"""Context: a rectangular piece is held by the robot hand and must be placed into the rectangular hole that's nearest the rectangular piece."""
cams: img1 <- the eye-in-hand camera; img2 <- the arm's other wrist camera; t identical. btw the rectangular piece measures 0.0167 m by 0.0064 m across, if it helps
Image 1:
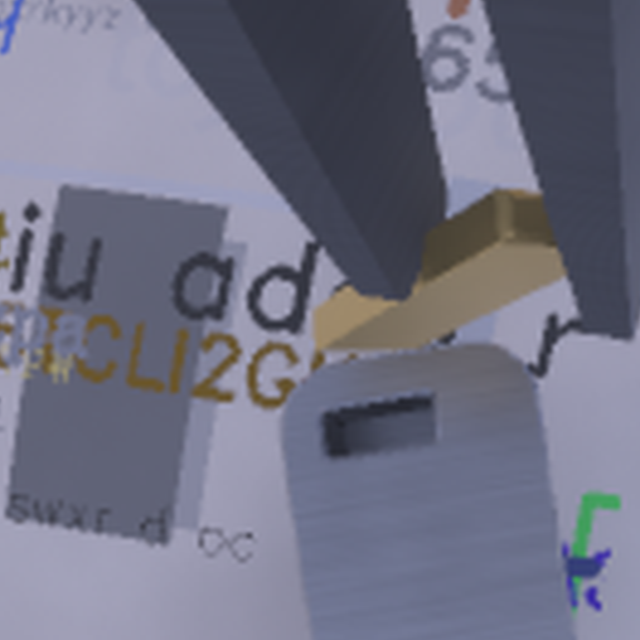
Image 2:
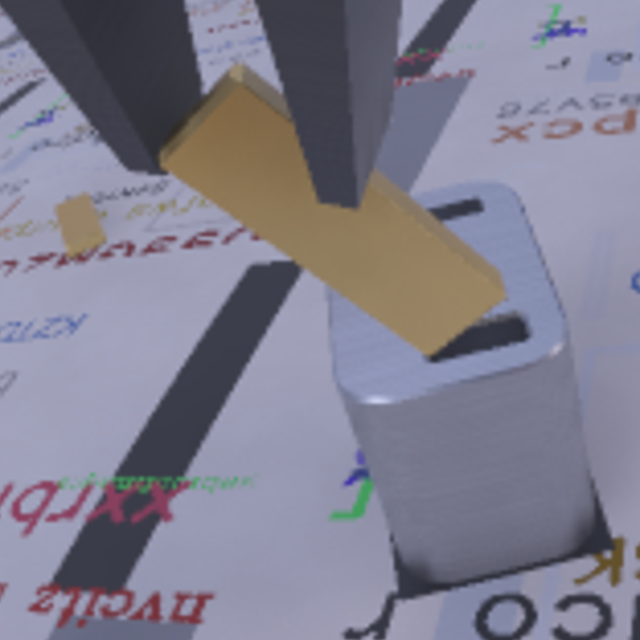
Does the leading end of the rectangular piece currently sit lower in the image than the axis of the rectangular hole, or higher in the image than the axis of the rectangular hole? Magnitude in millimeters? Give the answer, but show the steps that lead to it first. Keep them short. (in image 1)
Leading end at (362, 331), rectangular hole at (378, 425)
Gap along the axis ≈ 14.2 mm
Pushed straight in, it lands at (373, 345)
Its miss has a component of 80.0 px toward the top of the picture
Scale that way ≈ 6.3 px/mm
Offset = 80.0 / 6.3 = 12.7 mm
So: 12.7 mm higher
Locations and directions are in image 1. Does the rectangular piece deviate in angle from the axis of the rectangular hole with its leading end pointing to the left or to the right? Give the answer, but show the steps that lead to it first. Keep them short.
Leading end at (362, 331)
30 mm back along its center line: (459, 275)
If it were straight, that would be at (332, 294)
The difference has a component of 123.4 px to the right
At about 7.97 px/mm, that's 123.4 / 7.97 = 15.5 mm
Its tail end leans asin(15.5 / 30) = 31° that way, so its leading end points to the left
So: left
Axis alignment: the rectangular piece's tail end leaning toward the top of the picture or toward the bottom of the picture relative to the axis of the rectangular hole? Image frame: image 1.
up
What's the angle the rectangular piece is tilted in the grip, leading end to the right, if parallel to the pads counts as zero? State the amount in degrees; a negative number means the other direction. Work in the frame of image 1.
-44
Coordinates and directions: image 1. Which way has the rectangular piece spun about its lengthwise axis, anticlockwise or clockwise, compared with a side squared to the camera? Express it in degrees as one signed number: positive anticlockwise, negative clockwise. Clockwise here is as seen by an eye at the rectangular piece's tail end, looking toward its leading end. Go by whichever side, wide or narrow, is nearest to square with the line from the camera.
-27
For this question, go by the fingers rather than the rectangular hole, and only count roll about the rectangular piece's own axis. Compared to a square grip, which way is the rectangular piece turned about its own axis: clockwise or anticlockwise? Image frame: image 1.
anticlockwise
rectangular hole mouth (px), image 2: (475, 336)
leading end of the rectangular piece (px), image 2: (468, 317)
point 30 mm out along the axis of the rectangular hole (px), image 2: (442, 192)
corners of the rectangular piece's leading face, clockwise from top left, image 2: (429, 335), (503, 278), (508, 299), (433, 357)
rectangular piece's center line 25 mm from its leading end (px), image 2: (353, 229)
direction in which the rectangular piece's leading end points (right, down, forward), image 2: [0.64, 0.44, 0.63]
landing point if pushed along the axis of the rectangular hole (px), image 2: (483, 383)
